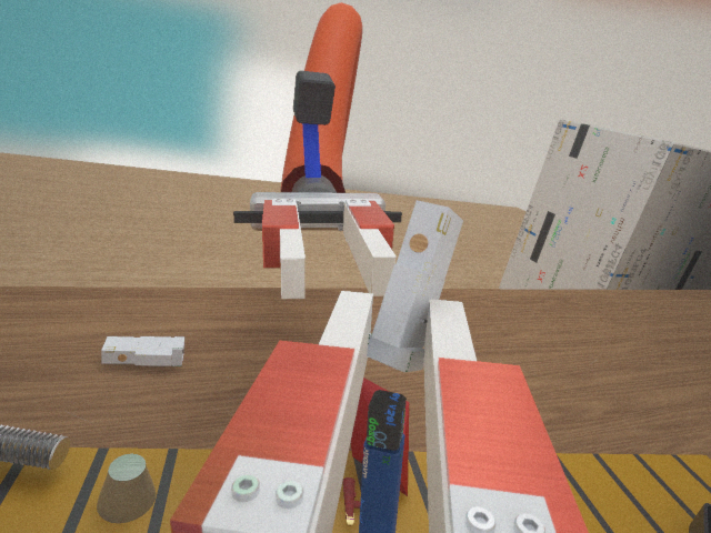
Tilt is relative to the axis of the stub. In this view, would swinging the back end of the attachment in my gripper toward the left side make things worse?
No
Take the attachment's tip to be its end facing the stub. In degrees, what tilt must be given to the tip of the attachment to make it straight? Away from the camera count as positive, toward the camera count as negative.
+21.3°
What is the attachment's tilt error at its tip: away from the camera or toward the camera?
The tip is off by 21.3° toward the camera.
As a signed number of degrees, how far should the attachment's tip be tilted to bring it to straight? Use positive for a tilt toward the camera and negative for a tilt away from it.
-21.3°
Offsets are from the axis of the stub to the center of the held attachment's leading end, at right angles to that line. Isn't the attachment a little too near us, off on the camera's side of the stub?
No
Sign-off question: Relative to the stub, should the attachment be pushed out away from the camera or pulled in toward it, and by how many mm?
In toward the camera, 2.7 mm
